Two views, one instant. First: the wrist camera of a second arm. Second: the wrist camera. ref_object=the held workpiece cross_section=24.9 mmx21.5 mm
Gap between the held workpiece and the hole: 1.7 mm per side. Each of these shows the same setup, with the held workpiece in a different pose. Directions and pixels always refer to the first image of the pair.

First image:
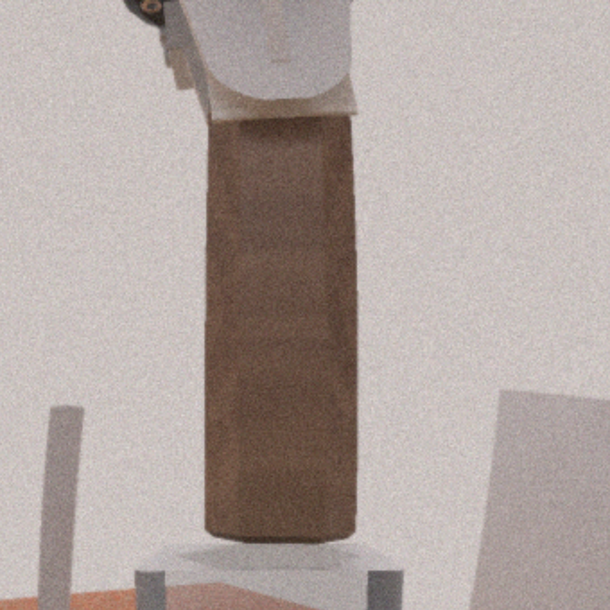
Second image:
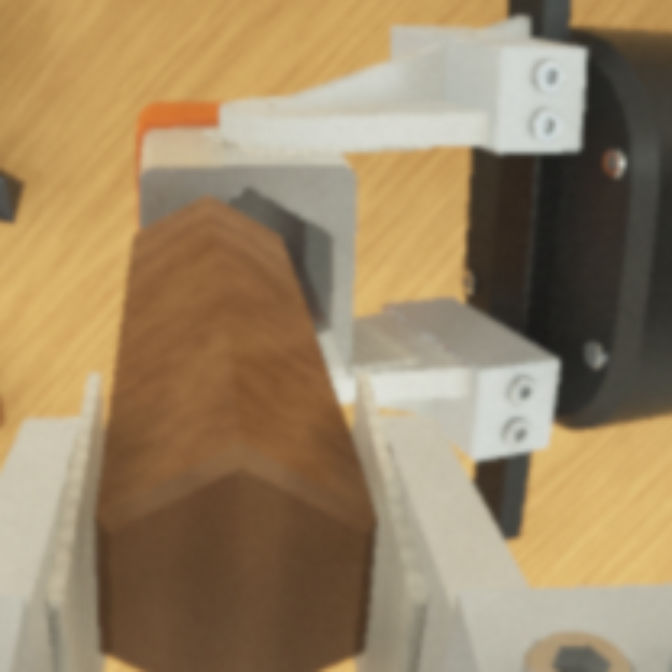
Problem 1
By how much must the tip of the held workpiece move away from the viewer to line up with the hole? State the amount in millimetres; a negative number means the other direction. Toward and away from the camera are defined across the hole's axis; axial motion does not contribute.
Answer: -7

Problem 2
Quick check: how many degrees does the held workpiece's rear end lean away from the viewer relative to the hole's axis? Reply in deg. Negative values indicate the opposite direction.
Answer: 0
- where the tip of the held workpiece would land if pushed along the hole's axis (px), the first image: (280, 549)

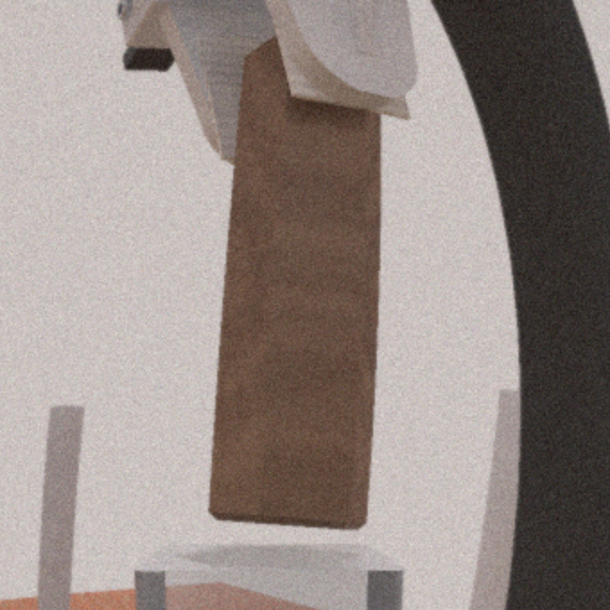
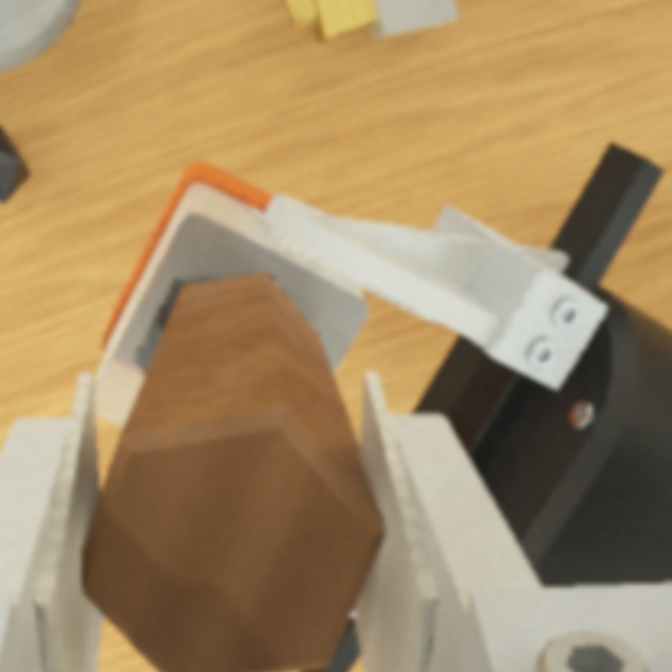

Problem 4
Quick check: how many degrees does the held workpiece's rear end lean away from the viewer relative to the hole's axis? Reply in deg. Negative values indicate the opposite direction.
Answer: +4
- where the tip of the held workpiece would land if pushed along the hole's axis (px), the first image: (288, 554)

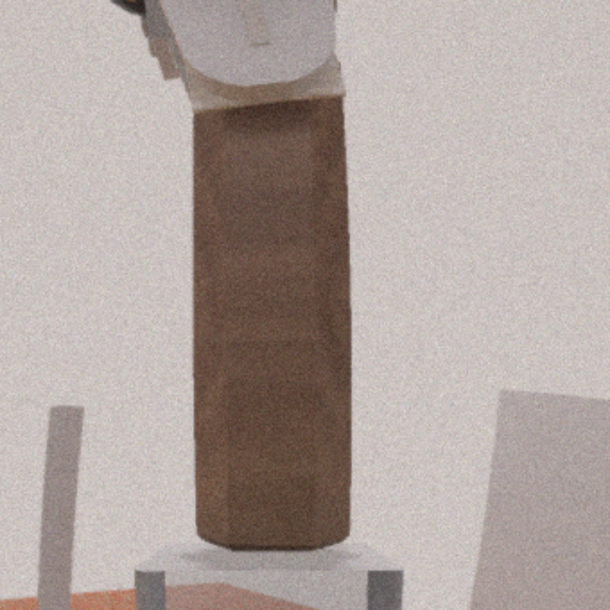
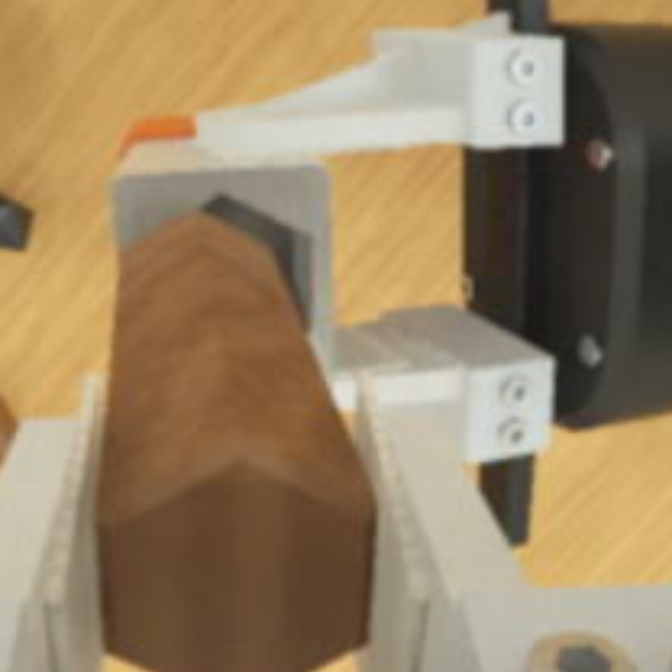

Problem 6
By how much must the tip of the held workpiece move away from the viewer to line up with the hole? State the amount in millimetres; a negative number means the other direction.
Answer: -5

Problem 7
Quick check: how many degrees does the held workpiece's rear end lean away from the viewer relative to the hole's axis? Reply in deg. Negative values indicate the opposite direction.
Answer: -3
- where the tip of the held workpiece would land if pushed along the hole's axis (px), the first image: (273, 550)

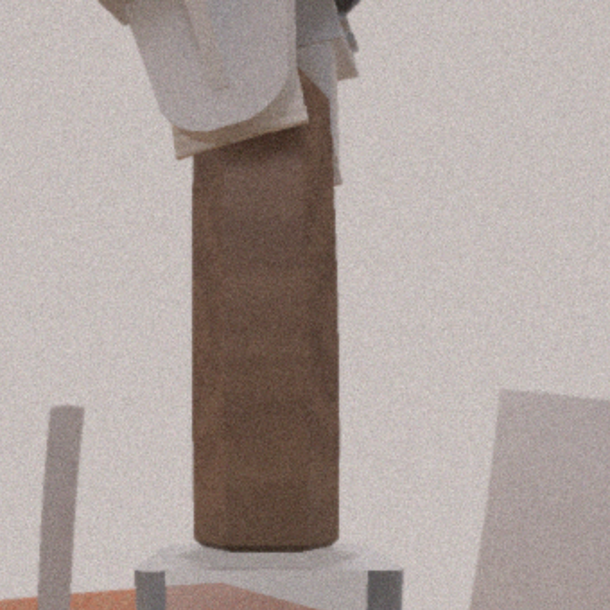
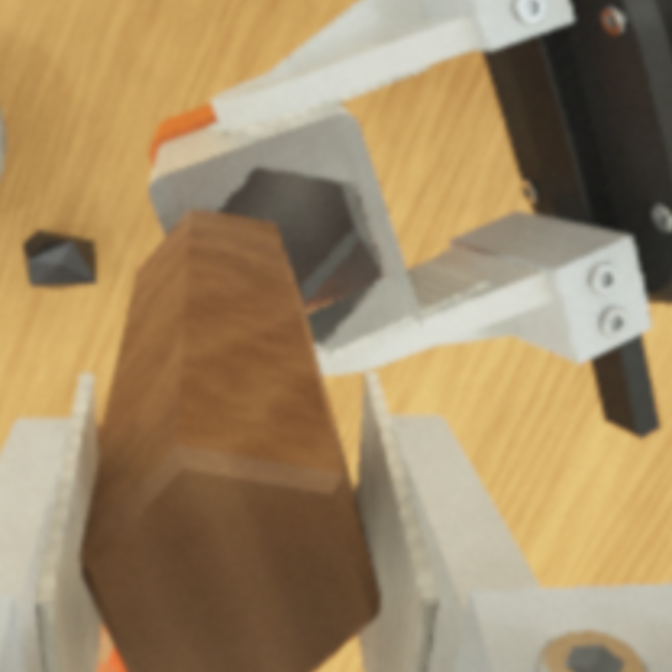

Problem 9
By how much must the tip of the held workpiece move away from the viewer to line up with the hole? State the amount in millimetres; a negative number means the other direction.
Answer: -11

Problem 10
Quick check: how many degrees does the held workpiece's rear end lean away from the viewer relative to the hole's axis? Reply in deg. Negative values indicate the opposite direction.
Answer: 0
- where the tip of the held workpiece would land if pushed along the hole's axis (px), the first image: (266, 546)

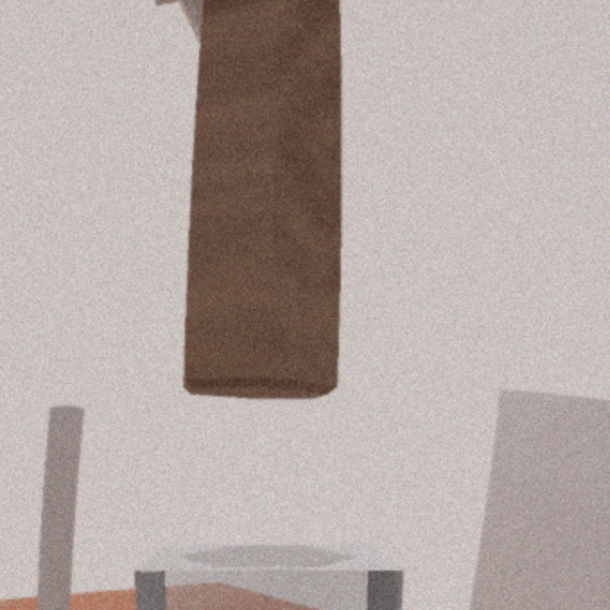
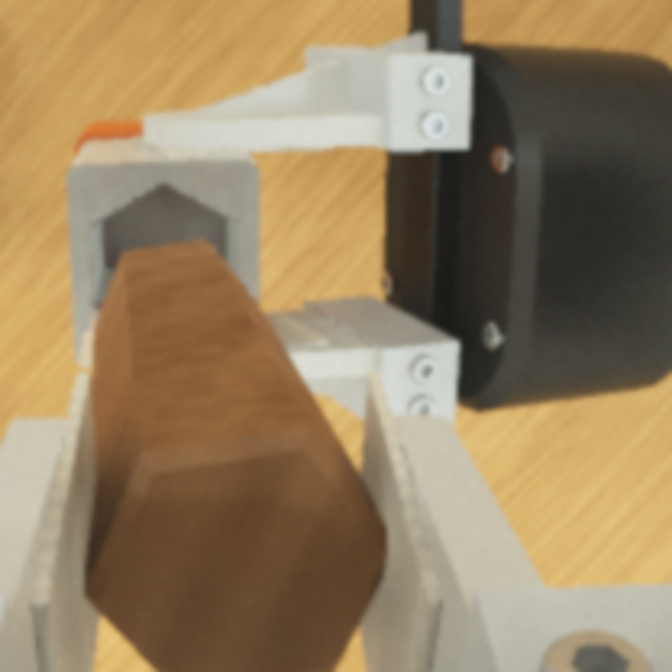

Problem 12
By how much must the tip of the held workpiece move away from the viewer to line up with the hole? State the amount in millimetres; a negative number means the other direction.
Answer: +1

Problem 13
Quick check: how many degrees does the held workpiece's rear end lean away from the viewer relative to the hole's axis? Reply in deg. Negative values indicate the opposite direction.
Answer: -3
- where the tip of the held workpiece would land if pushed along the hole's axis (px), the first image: (257, 555)

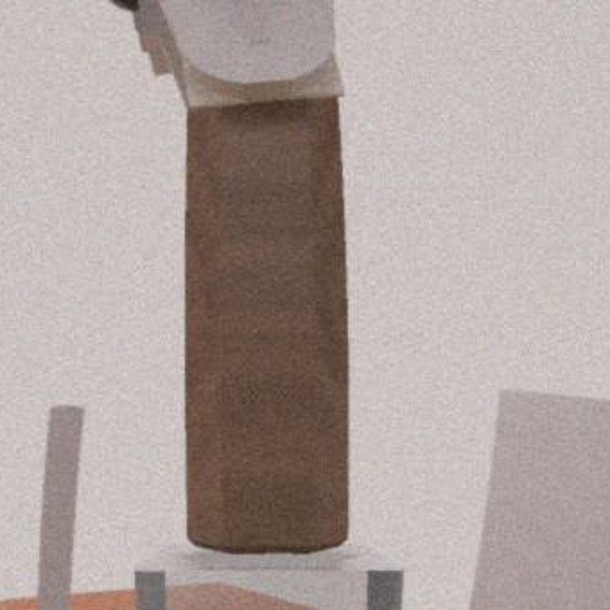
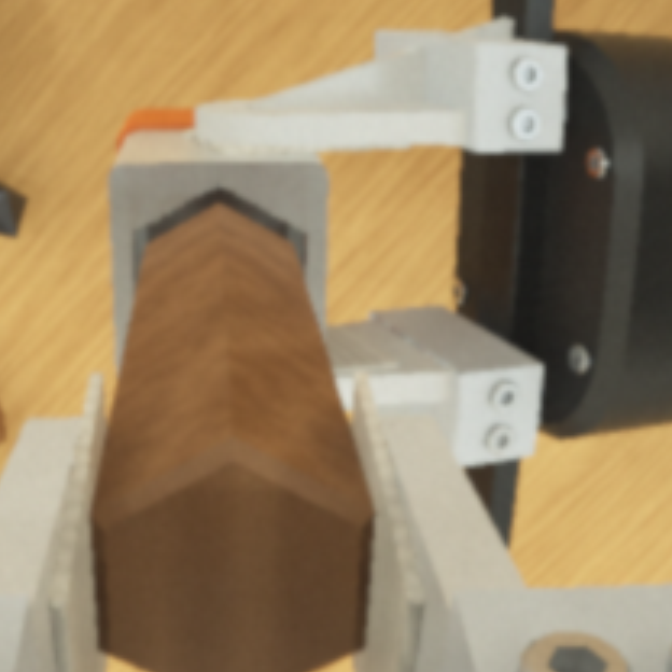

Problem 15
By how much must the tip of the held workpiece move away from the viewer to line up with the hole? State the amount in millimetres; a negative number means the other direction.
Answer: 0

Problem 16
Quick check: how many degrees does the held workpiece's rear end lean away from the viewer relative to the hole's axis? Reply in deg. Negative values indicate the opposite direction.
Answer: 0
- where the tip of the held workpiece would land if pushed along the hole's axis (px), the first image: (267, 554)
